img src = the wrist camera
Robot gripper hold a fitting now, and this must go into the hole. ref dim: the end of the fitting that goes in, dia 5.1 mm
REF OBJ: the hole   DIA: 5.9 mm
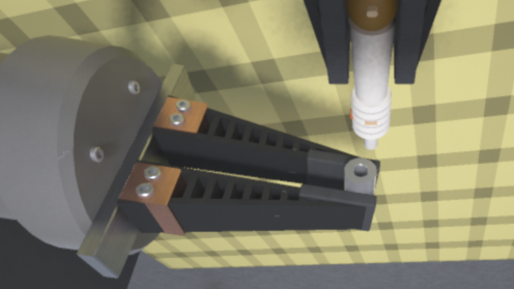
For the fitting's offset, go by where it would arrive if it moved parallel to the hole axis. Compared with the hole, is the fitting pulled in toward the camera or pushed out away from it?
Pushed out
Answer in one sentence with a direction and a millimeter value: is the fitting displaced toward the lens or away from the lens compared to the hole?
It is displaced 5 mm away from the lens.
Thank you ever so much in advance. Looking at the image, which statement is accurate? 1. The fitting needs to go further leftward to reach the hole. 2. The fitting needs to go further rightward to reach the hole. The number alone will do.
1
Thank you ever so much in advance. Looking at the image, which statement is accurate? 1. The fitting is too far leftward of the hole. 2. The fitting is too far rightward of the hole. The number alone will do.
2
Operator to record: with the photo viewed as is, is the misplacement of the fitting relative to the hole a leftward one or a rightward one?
Rightward
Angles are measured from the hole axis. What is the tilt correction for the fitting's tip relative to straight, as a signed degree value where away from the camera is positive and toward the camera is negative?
-6°
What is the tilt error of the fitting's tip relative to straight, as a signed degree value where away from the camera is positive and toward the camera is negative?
+6°
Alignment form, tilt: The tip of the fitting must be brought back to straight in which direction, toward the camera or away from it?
The tip must be brought back 6° toward the camera.
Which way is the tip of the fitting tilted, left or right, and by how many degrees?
Right, 3 degrees
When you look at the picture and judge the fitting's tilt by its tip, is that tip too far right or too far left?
The tip is too far right.
